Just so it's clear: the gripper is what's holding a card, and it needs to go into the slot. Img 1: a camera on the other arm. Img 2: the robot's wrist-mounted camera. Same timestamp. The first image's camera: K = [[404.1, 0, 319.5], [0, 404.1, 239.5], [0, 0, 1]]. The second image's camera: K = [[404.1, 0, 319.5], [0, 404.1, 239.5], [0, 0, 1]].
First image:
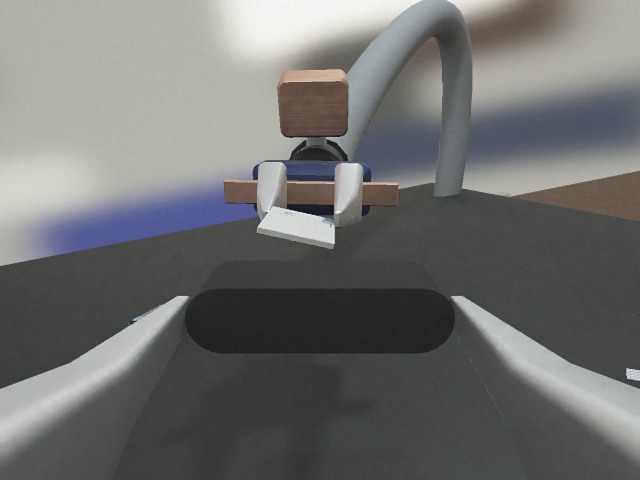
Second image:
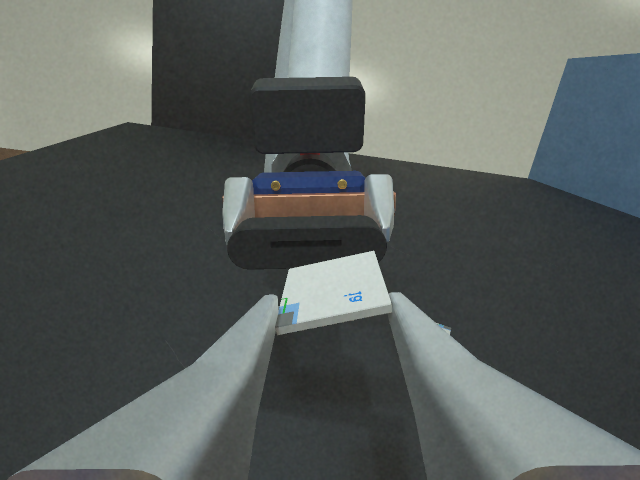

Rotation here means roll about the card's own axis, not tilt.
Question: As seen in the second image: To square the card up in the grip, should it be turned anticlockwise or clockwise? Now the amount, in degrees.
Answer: clockwise, 12 deg
